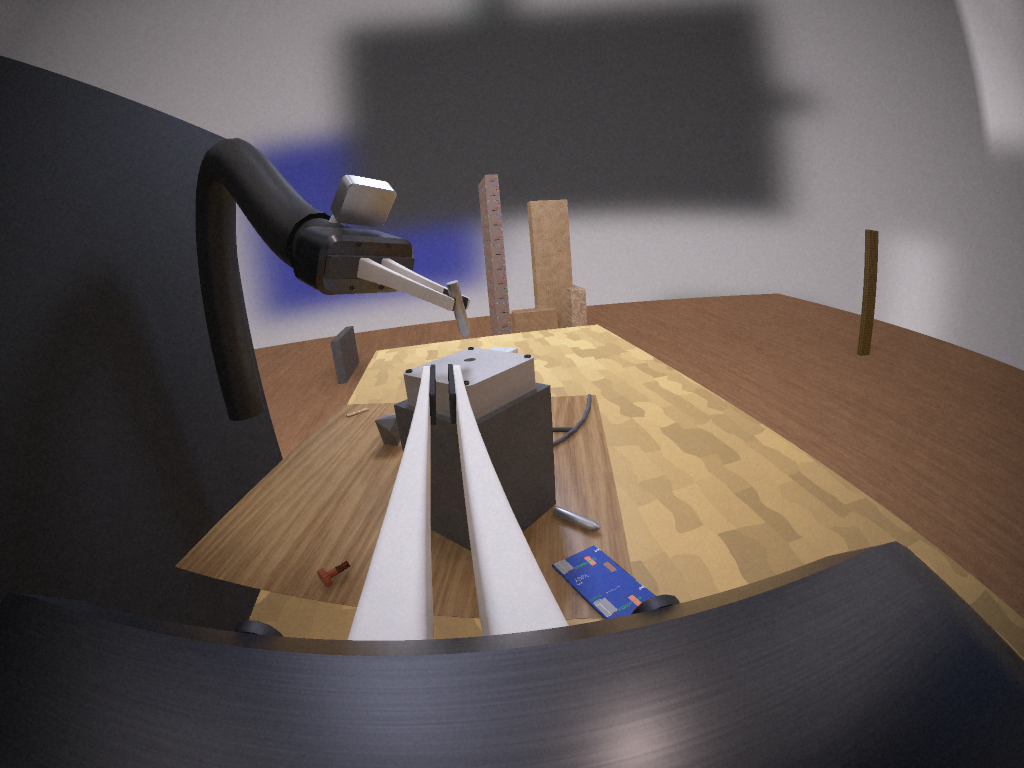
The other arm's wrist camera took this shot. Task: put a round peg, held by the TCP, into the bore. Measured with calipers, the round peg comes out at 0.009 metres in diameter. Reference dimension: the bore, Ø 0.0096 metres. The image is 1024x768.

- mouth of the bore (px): (469, 359)
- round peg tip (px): (466, 336)
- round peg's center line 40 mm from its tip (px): (453, 287)
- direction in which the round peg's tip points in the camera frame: [0.20, 0.86, 0.46]
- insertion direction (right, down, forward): [0.08, 0.94, 0.33]
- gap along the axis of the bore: 19 mm
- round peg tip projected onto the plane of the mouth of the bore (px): (468, 359)
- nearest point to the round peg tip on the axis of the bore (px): (467, 336)
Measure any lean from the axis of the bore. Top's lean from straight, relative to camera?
8° toward the camera.
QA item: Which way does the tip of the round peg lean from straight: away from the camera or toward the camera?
The tip leans 8° away from the camera.
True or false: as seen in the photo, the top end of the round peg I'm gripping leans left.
True
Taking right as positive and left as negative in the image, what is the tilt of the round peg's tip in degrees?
8°
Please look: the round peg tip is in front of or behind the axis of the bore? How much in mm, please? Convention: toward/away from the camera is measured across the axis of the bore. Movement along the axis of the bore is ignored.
Can't tell exactly from this view: somewhere between 4 mm in front and 9 mm behind. A closer look or another angle would help.
